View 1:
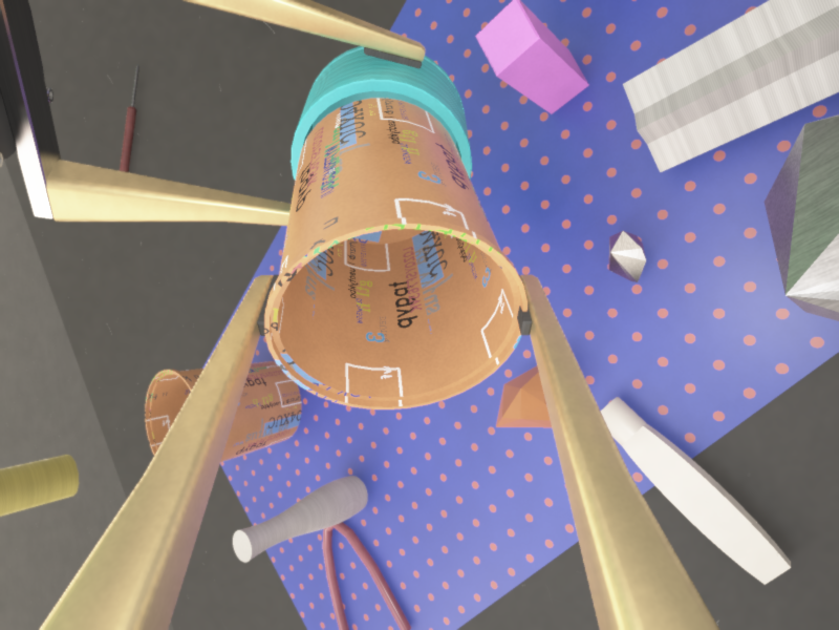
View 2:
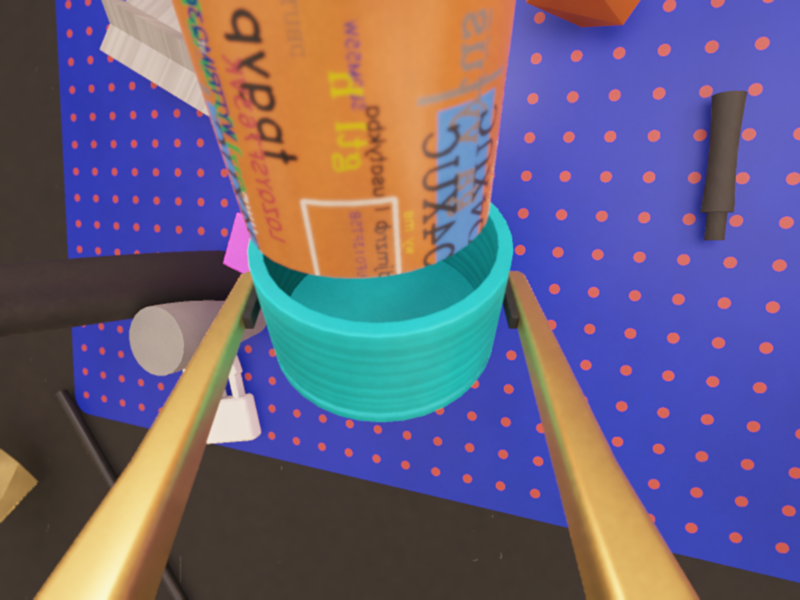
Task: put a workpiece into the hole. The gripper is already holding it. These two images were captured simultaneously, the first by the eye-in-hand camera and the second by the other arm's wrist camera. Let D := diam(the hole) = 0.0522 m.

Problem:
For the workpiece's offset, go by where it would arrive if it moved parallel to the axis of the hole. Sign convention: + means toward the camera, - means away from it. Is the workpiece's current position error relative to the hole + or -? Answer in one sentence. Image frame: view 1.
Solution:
The error is +.

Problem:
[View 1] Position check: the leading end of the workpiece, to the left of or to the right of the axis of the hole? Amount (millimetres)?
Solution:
0 mm

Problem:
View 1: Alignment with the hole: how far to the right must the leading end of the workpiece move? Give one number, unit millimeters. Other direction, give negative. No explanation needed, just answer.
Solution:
0

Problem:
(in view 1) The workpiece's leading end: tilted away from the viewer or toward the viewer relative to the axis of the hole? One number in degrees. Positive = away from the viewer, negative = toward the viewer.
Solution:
1
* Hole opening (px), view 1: (382, 172)
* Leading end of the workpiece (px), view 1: (380, 179)
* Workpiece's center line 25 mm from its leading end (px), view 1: (386, 225)
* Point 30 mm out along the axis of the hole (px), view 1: (377, 226)
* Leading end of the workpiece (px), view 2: (368, 203)
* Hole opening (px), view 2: (380, 234)
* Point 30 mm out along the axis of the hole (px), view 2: (376, 102)
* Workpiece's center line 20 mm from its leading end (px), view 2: (358, 106)
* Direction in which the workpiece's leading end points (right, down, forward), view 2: [0.04, 0.76, 0.65]
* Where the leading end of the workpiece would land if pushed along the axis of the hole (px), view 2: (369, 236)
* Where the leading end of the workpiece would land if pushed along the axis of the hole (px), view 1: (381, 165)
